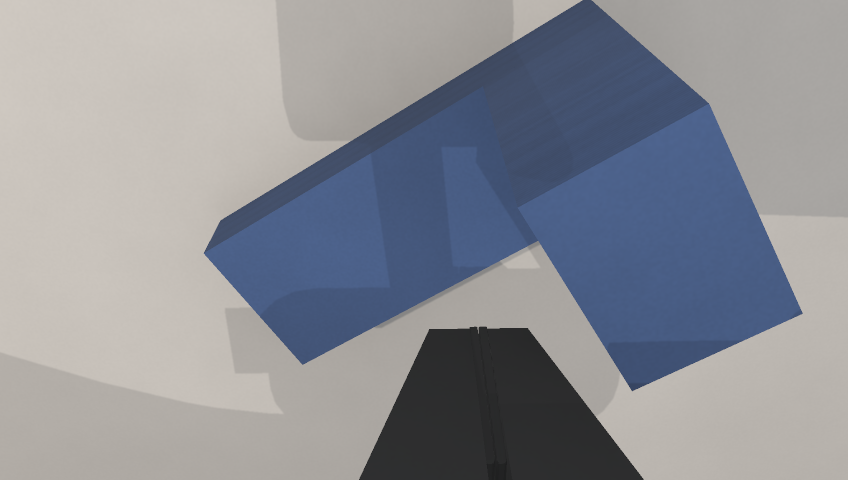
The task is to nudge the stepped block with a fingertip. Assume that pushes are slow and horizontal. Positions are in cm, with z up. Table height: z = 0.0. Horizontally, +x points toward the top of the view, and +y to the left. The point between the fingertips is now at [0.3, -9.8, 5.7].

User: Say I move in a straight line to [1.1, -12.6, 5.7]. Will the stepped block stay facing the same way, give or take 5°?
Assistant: No.

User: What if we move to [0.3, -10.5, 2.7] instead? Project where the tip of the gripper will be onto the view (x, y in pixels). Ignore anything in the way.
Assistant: [501, 257]

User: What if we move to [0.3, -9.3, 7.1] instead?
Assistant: [455, 396]

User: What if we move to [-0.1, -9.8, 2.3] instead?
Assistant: [464, 262]

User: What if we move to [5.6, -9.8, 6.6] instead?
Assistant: [497, 44]
